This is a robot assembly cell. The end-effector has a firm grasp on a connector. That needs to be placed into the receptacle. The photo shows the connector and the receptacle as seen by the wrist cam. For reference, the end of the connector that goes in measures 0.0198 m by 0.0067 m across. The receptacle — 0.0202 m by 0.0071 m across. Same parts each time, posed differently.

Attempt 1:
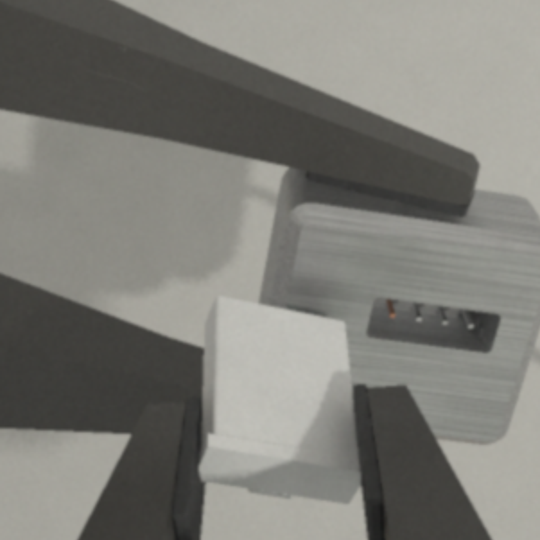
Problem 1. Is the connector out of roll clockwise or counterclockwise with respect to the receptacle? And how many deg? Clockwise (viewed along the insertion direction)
clockwise, 8°

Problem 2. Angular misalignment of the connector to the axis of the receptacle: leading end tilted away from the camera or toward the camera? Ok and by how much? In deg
toward, 17°

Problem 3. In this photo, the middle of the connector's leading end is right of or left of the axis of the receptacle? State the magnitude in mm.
left, 23 mm

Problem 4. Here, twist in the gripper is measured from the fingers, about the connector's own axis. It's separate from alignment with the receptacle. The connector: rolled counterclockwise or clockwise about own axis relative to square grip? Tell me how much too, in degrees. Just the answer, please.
clockwise, 22°

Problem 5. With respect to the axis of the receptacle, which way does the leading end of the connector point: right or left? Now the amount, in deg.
right, 3°

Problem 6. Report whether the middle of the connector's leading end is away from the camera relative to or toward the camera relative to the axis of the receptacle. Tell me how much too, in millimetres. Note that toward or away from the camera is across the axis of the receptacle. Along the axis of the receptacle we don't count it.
toward, 9 mm
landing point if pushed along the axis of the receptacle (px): [274, 305]

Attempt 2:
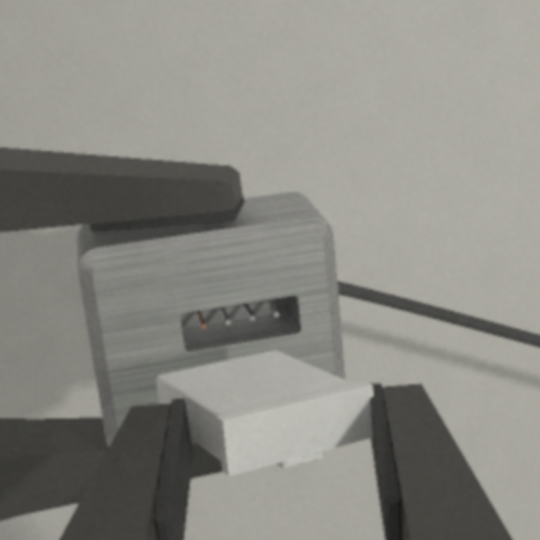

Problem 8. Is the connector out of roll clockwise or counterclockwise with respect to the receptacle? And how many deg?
clockwise, 3°

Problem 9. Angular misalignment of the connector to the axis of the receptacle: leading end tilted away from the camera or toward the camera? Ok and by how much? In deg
away, 5°

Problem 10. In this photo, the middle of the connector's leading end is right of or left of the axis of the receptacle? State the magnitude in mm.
left, 7 mm

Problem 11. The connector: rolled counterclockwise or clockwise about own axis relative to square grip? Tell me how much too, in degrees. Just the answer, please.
counterclockwise, 1°

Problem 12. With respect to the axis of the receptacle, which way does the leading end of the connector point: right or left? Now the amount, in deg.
left, 17°
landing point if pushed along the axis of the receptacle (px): [203, 331]

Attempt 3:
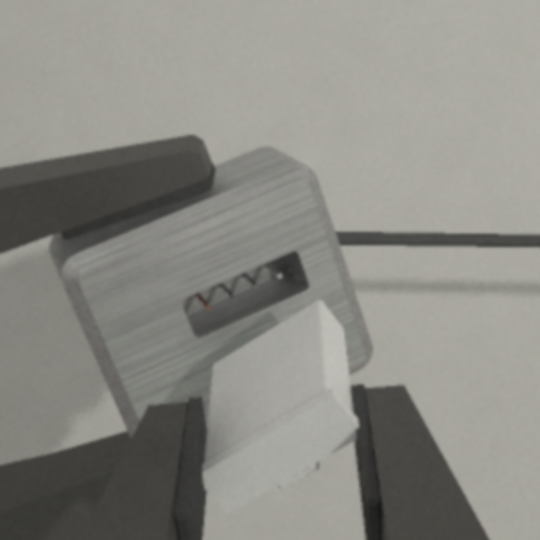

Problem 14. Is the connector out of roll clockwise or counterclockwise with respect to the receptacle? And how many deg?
counterclockwise, 17°

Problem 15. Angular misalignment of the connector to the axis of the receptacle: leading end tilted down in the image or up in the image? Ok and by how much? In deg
up, 10°

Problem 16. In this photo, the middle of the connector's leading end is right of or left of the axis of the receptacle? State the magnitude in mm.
right, 1 mm

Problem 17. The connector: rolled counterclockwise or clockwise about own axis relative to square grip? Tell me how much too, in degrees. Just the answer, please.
counterclockwise, 30°

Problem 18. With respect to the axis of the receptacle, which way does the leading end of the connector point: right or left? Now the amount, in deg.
right, 17°

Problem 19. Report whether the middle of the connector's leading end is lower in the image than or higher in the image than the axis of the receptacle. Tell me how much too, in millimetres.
lower, 5 mm
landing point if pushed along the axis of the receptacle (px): [255, 322]
